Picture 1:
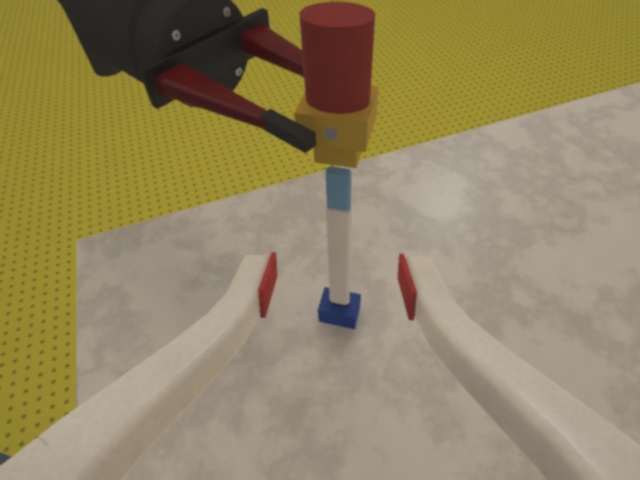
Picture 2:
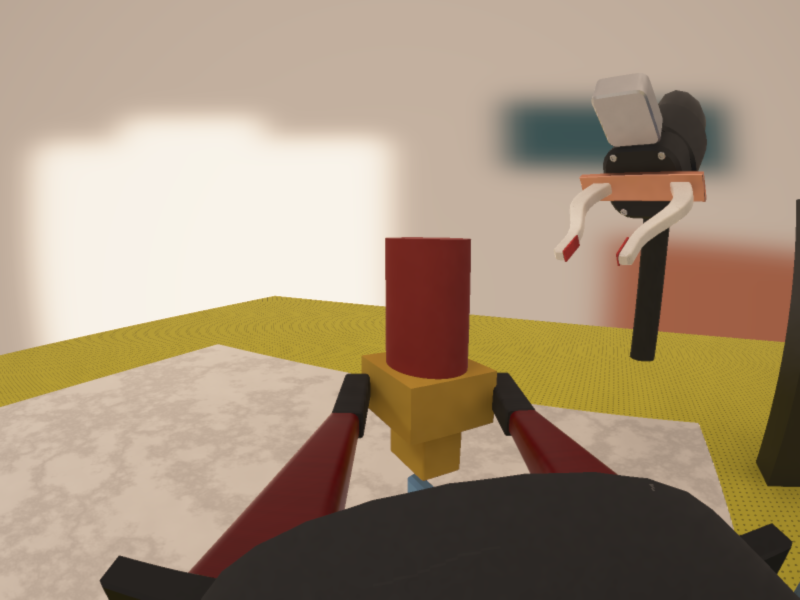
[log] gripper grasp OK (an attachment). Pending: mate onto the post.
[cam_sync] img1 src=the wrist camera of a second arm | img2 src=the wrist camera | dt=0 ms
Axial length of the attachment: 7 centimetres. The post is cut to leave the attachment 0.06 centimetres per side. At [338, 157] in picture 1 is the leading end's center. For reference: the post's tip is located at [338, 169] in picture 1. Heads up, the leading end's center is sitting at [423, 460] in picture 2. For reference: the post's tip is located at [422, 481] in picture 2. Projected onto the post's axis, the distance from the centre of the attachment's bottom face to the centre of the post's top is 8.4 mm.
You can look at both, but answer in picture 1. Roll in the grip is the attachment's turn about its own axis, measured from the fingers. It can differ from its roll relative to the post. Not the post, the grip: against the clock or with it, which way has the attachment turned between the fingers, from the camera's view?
against
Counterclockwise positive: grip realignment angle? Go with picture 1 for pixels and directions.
-27°
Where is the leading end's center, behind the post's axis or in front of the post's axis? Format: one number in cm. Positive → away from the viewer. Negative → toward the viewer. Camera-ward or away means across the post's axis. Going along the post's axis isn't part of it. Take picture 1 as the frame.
-0.03
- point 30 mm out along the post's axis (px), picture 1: [337, 121]
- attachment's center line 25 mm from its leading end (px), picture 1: [337, 115]
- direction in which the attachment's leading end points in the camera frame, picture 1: [0.04, 0.63, 0.78]
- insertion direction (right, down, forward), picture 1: [0.04, 0.63, 0.77]
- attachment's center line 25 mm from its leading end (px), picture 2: [425, 389]
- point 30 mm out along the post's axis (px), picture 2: [424, 400]
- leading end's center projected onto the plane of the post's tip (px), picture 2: [423, 481]
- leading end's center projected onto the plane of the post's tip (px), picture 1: [338, 169]
